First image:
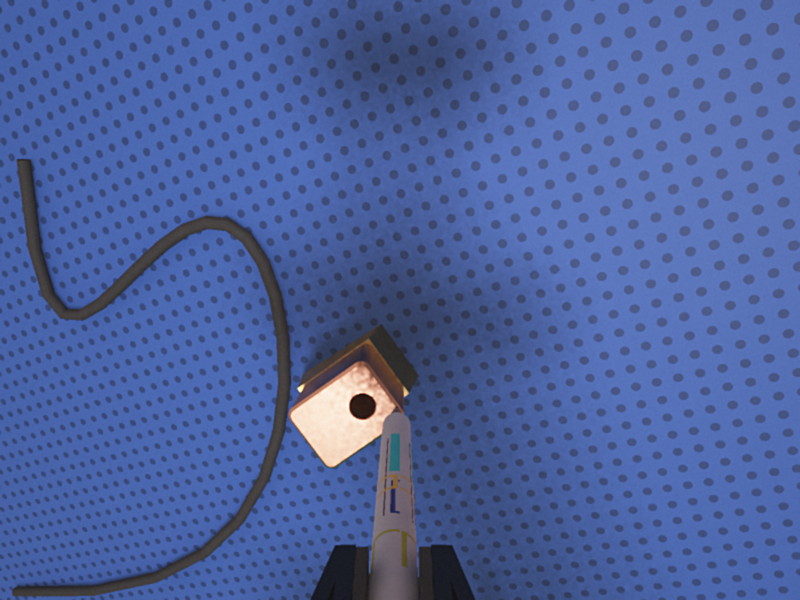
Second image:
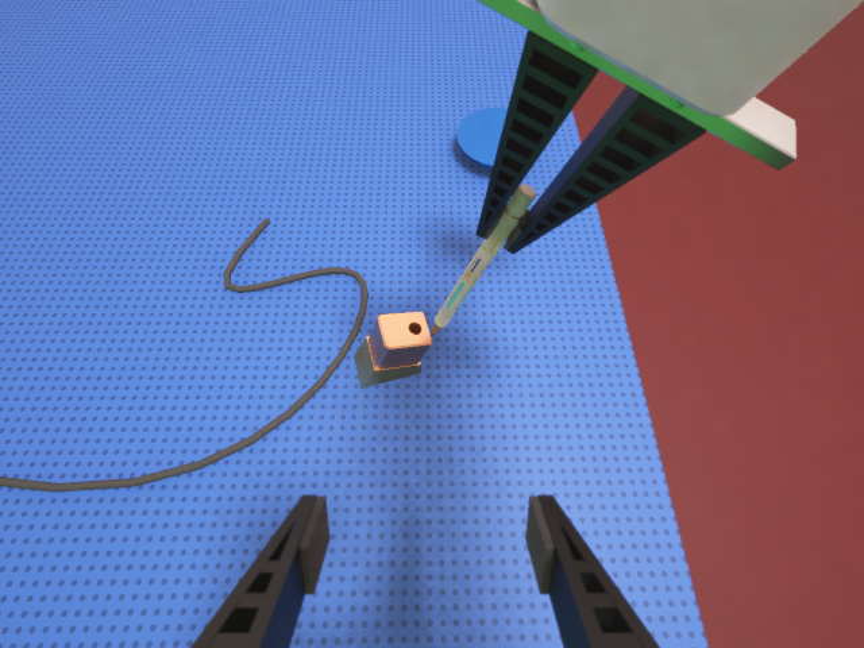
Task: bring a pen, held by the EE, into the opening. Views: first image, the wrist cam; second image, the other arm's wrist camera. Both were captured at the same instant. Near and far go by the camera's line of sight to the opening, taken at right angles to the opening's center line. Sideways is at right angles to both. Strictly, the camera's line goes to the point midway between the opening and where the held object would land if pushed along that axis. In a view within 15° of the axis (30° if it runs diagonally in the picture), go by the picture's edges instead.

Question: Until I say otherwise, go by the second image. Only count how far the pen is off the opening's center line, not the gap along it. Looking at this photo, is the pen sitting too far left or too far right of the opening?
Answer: It's sitting too far right.
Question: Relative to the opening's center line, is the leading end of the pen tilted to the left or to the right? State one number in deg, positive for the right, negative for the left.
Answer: 0
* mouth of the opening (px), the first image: [362, 406]
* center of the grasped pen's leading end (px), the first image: [396, 407]
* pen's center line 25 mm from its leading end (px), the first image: [396, 429]
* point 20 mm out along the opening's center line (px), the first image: [358, 424]
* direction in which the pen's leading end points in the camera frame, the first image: [0.00, -0.13, 0.99]
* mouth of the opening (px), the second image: [415, 328]
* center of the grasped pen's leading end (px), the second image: [431, 336]
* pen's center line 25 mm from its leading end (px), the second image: [442, 318]
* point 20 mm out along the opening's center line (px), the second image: [423, 313]
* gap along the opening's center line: 0.2 mm
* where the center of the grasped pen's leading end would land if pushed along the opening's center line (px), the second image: [431, 336]
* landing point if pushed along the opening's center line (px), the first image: [396, 406]
